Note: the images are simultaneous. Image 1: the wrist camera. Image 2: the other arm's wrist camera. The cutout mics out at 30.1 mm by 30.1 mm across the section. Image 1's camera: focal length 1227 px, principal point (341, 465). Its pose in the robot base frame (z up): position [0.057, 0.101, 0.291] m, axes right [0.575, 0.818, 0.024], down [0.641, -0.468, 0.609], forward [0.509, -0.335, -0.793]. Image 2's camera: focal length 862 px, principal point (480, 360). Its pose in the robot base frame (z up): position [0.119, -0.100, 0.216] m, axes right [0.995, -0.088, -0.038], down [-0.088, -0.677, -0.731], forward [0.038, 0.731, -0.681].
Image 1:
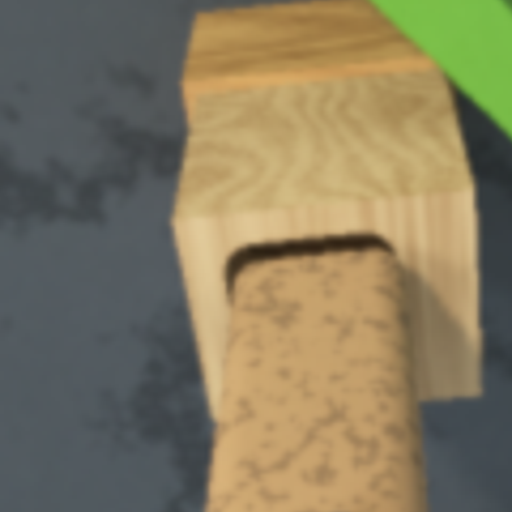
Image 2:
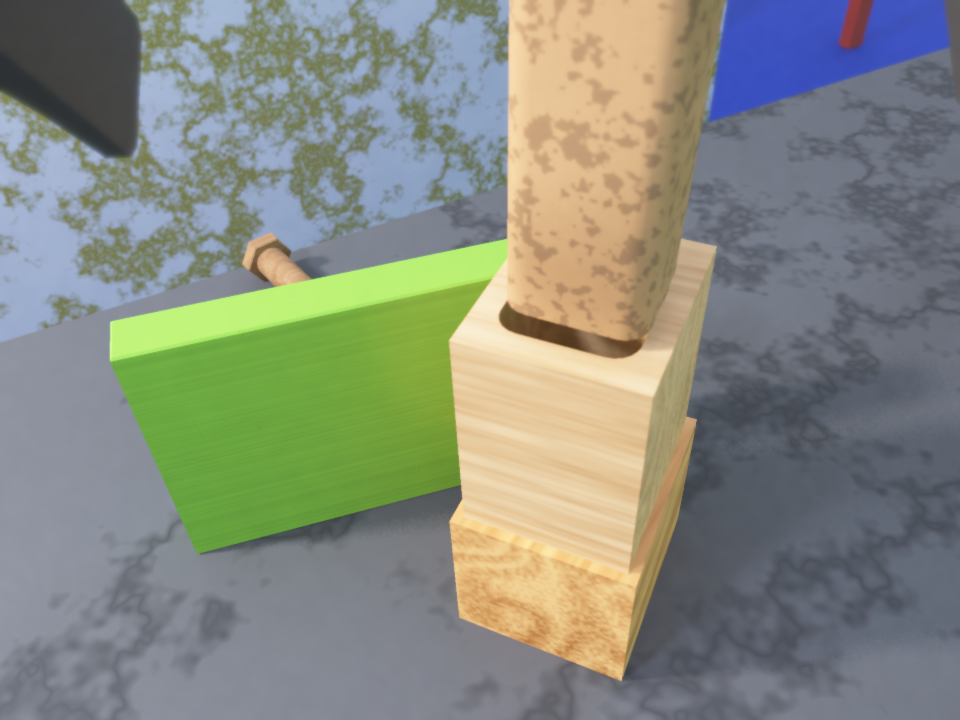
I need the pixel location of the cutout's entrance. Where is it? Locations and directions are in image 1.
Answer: (316, 314)

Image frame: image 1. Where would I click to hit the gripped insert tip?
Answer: (326, 329)

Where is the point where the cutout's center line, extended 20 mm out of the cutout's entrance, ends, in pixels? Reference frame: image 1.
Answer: (317, 376)

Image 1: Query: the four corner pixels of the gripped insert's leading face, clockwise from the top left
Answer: (228, 265), (404, 246), (418, 389), (257, 405)

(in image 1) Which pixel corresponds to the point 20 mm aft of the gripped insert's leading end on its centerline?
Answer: (326, 397)

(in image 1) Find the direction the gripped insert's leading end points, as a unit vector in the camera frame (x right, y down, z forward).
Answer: [0.00, -0.64, 0.77]

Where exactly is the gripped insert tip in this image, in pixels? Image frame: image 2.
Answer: (592, 281)

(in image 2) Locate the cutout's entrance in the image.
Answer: (584, 300)

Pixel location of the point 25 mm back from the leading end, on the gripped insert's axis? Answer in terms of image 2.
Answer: (603, 176)

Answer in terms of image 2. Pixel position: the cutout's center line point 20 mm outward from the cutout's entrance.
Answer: (589, 219)

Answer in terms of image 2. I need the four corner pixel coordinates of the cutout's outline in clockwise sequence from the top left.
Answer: (543, 245), (675, 275), (633, 365), (489, 326)

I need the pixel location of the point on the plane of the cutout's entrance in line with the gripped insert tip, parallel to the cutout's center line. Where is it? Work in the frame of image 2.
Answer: (591, 296)

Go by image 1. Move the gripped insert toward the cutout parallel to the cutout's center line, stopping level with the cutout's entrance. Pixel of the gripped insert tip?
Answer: (326, 317)

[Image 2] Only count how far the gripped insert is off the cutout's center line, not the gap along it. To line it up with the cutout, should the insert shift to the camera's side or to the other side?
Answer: the camera's side

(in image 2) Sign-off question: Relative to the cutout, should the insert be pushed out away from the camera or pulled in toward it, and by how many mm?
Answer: In toward the camera, 1.4 mm

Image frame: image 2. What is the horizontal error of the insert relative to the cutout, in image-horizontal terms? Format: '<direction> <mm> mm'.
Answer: right 1.4 mm

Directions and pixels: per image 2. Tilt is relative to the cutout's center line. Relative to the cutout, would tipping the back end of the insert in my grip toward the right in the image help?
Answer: No

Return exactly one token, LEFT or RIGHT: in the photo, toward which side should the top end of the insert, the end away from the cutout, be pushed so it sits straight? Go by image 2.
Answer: LEFT

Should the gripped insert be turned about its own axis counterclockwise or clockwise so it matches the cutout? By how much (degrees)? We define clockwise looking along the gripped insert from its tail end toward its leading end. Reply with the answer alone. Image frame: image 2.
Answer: 1 degree clockwise

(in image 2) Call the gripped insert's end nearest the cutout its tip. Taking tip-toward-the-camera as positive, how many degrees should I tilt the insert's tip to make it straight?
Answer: 2 degrees

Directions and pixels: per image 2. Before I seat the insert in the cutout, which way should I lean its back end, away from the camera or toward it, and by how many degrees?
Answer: Away from the camera, by 2 degrees.
